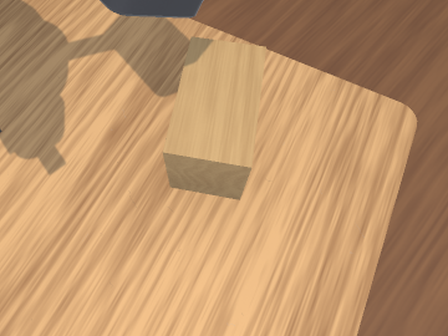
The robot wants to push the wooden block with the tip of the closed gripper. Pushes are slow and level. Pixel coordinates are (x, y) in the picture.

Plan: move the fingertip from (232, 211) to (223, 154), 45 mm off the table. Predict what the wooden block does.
It slides along with almost no turn.
